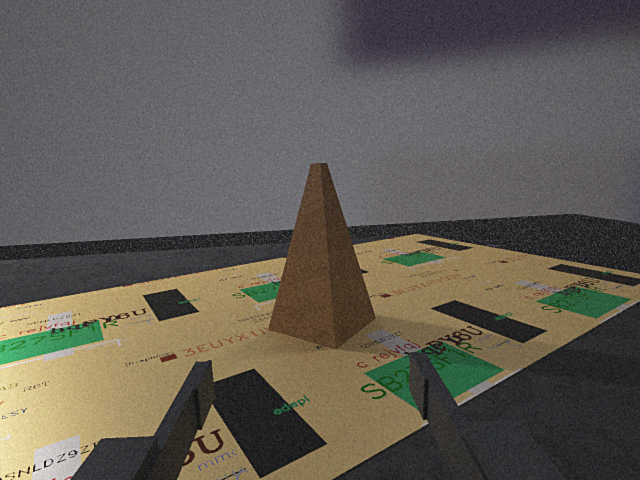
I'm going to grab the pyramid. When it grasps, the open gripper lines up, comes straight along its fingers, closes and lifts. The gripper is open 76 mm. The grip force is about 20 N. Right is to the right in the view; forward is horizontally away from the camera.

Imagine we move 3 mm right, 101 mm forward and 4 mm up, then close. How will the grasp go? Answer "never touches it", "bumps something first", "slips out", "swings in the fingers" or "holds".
slips out

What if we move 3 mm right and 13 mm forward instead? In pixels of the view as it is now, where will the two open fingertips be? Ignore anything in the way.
(230, 360) and (409, 353)

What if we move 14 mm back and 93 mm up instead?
(174, 122) and (425, 116)

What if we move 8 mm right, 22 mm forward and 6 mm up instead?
(245, 338) and (416, 331)

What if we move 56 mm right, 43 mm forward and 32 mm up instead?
(348, 264) and (505, 259)

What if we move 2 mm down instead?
(213, 382) and (409, 374)

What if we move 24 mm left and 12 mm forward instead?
(163, 364) and (345, 356)
